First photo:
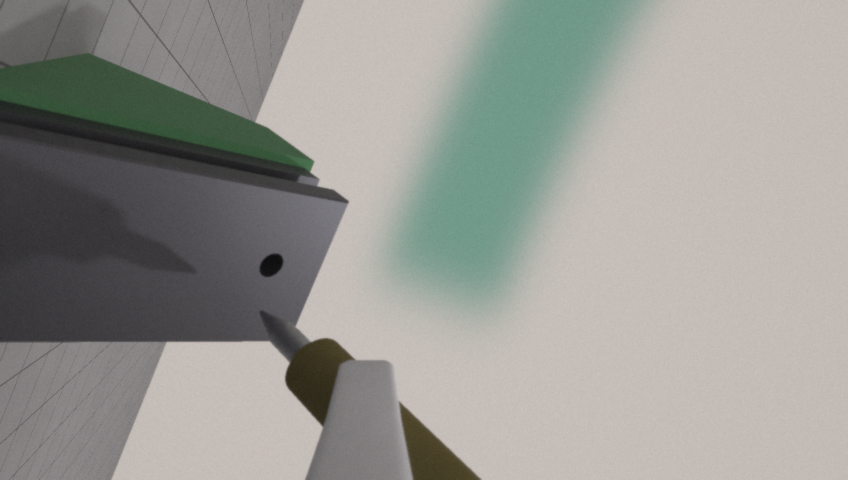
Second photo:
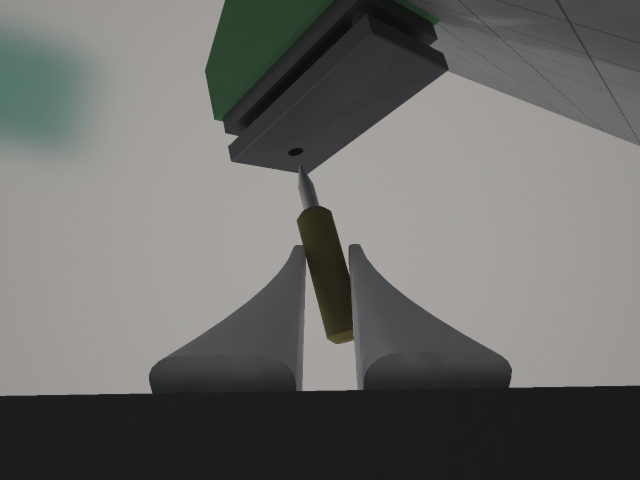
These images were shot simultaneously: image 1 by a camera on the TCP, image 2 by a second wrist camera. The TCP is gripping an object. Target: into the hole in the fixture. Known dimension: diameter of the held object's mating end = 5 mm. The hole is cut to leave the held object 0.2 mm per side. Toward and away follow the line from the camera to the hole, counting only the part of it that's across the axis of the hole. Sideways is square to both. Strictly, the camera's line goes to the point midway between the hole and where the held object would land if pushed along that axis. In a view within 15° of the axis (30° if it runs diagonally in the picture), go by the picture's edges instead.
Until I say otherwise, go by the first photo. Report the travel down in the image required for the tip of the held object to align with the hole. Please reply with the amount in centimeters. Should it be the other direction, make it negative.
-0.75

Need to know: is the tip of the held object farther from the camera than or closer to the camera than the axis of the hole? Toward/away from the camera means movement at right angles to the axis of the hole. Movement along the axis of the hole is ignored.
Closer

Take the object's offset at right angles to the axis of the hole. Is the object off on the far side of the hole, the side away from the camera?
No

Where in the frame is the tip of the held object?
(261, 312)

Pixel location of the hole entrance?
(271, 265)

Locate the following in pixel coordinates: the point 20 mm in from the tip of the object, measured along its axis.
(320, 373)

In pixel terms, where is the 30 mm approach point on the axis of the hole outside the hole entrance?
(361, 350)

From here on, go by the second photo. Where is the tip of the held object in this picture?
(300, 165)

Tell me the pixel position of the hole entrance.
(295, 152)

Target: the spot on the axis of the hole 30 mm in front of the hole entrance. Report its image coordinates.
(315, 233)

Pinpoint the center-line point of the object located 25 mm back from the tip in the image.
(319, 237)

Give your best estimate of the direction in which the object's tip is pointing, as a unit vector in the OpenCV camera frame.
[-0.25, -0.92, 0.29]

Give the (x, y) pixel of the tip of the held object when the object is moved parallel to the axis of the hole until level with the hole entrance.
(294, 140)

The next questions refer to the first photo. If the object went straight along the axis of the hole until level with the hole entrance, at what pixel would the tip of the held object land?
(237, 287)
